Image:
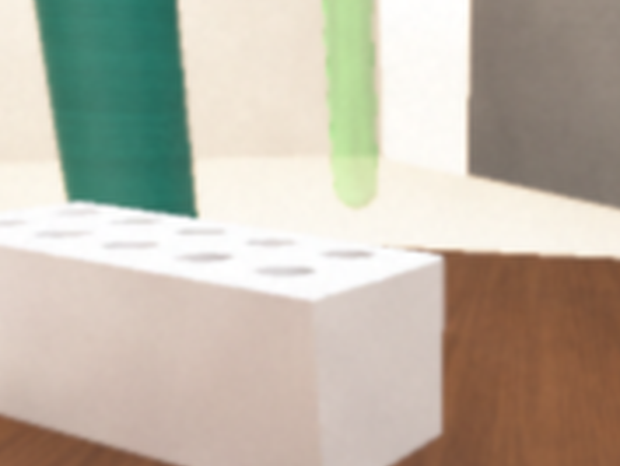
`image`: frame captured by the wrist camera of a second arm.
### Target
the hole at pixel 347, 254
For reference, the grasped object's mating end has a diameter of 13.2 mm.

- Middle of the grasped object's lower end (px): (356, 207)
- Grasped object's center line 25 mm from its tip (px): (352, 115)
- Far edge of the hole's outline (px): (347, 248)
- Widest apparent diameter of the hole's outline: 61 px
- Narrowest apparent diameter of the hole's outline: 12 px
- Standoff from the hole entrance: 8 mm
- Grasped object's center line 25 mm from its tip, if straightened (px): (353, 115)
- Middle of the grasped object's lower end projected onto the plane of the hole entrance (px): (357, 236)

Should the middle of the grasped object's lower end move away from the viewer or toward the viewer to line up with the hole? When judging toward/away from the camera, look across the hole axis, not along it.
Toward
